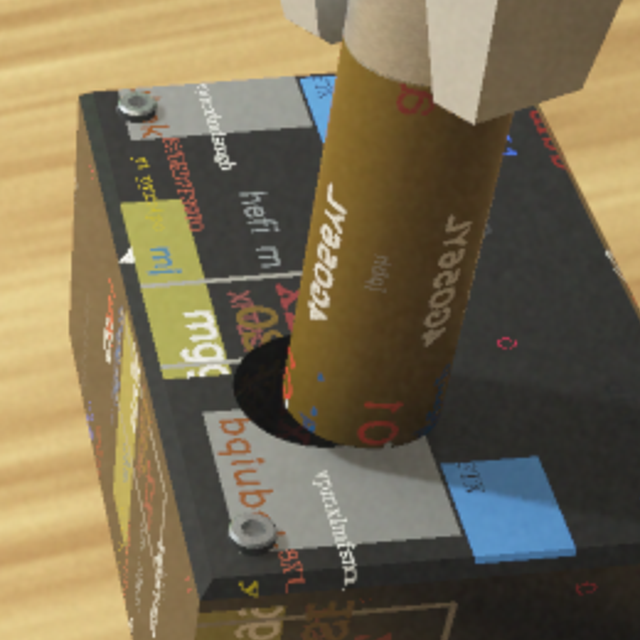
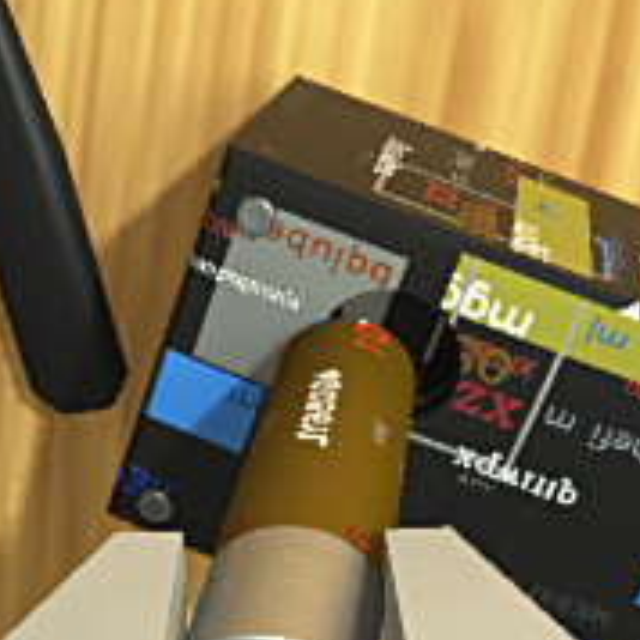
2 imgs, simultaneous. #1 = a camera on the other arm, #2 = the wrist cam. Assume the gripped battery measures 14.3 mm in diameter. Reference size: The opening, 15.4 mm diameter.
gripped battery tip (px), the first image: (360, 401)
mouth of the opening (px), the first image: (316, 389)
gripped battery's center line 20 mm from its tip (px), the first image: (398, 217)
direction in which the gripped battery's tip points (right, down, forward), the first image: [0.00, 0.72, 0.69]
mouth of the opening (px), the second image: (388, 357)
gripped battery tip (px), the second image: (346, 377)
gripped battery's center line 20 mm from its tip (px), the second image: (321, 483)
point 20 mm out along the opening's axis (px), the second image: (357, 449)
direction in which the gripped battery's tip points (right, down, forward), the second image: [0.17, -0.28, 0.94]
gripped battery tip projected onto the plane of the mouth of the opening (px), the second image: (348, 372)
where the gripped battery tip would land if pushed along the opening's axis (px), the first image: (358, 410)
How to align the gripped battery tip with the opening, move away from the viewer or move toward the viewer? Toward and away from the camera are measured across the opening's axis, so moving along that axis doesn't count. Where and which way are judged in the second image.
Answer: toward
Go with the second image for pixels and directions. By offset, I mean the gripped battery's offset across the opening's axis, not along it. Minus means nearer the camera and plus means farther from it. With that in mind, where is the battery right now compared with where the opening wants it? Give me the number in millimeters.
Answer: +3 mm
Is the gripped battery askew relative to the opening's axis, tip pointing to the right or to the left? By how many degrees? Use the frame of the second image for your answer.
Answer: 4° left
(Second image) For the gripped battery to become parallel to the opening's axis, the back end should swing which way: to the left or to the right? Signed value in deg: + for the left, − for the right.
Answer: +4
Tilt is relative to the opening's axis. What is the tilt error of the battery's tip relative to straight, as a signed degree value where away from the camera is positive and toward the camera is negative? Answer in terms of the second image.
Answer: -2°
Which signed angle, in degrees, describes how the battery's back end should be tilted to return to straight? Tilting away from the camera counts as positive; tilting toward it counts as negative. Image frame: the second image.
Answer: -2°
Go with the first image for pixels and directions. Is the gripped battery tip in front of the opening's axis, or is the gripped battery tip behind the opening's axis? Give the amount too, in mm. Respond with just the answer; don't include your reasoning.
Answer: 2 mm in front
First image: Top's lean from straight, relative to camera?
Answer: 5° away from the camera.
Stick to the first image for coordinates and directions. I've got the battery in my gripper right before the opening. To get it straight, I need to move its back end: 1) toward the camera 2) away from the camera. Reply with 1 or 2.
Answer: 1
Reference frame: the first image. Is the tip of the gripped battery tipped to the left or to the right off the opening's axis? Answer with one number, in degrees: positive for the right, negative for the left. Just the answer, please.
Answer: -1
